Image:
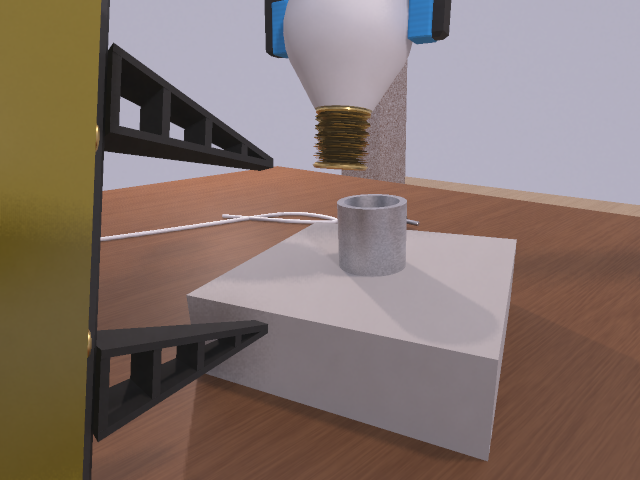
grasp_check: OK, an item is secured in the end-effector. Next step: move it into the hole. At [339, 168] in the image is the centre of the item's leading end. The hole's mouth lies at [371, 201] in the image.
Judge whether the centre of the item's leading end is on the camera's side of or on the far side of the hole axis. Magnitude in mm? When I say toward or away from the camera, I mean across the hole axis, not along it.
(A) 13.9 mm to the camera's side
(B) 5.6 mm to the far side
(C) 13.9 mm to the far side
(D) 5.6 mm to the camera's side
D

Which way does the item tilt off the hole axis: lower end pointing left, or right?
left

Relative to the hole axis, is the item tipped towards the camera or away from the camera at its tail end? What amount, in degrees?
10° away

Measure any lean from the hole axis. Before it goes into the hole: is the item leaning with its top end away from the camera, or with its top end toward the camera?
away
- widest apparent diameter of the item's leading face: 51 px
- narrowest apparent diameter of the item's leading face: 2 px
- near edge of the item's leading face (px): [339, 168]
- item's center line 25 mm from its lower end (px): [343, 112]
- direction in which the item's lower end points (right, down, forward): [-0.05, 0.99, 0.14]

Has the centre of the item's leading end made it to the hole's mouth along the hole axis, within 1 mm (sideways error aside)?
no
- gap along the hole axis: 16.8 mm
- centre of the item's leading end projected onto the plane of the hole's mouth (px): [340, 204]
